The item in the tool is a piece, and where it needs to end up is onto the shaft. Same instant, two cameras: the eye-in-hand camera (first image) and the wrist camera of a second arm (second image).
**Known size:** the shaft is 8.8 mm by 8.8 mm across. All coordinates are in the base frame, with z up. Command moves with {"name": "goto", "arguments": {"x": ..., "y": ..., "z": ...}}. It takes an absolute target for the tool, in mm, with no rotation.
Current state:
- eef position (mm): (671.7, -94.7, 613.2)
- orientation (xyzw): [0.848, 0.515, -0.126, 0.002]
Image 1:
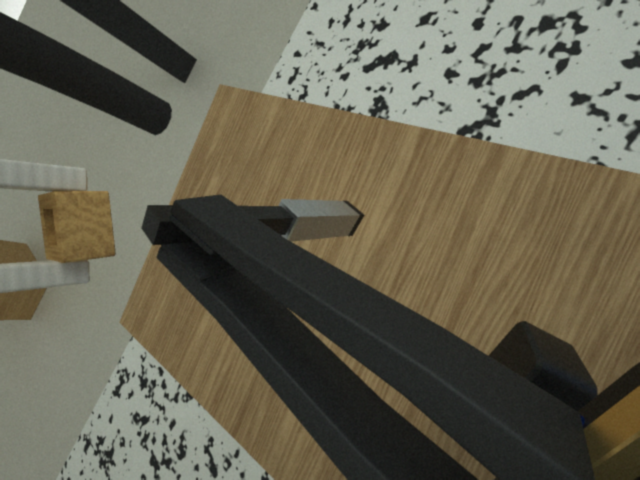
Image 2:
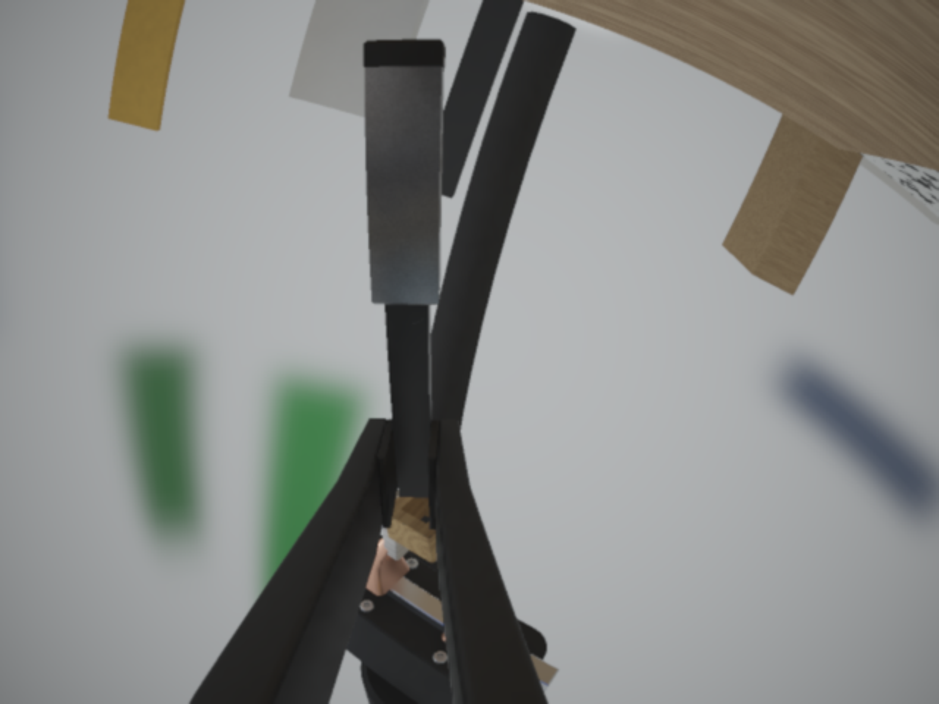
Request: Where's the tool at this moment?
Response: (671.7, -94.7, 613.2)
